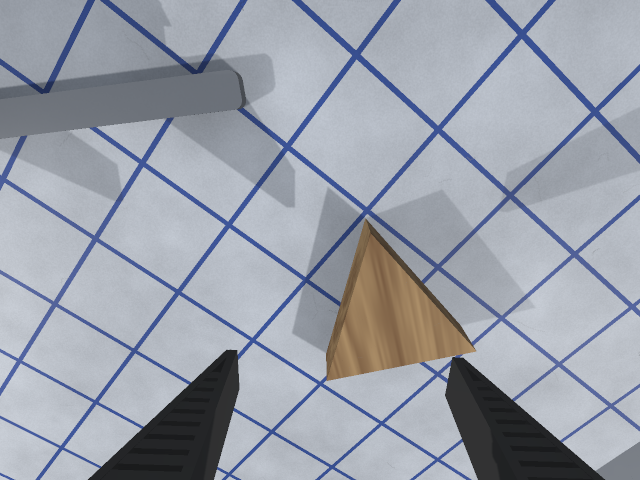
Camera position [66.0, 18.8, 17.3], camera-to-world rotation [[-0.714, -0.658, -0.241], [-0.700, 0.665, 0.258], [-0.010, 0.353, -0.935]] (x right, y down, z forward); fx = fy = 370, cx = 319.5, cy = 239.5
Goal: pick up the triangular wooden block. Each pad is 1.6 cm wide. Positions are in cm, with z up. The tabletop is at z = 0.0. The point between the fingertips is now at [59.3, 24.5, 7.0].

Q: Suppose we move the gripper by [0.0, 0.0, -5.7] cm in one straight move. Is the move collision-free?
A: No.

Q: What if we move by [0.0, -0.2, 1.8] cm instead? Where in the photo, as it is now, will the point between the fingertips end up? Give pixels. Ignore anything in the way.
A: [351, 411]

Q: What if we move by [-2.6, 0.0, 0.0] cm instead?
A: [393, 413]

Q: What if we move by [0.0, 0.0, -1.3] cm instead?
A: [341, 349]
